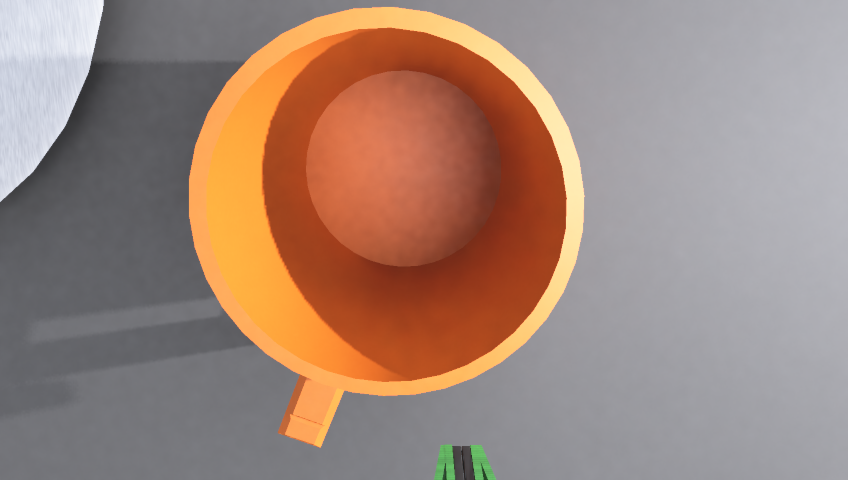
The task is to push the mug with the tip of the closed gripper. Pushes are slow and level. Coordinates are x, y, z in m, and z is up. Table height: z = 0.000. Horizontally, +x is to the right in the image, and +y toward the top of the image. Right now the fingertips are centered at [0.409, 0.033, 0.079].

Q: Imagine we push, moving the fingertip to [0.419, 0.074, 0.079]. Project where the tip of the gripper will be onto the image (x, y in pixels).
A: [507, 308]

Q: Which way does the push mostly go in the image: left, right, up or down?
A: up

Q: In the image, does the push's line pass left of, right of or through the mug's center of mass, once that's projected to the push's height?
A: Right of it

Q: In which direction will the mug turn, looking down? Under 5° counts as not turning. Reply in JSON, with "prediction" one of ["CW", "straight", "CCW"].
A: {"prediction": "CCW"}
